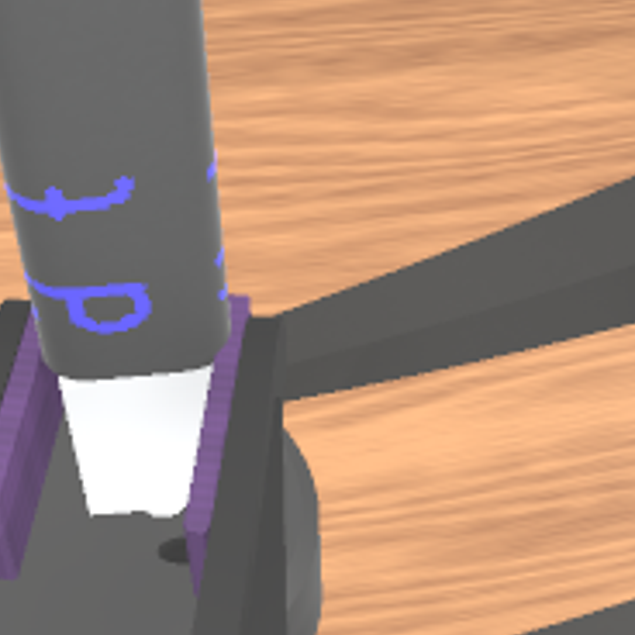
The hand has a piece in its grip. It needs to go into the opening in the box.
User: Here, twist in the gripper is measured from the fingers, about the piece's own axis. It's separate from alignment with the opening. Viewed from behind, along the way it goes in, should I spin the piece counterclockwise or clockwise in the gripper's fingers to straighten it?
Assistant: clockwise
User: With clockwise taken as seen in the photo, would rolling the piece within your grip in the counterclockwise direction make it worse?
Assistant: Yes
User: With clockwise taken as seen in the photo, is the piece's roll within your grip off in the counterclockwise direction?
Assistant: Yes
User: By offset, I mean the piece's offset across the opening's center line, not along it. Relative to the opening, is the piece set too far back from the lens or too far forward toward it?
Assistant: Too far back from the lens, 1.6 mm.
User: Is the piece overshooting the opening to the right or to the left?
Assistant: left
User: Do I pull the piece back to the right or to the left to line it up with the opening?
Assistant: right
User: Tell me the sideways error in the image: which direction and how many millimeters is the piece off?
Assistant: Left, 1.4 mm
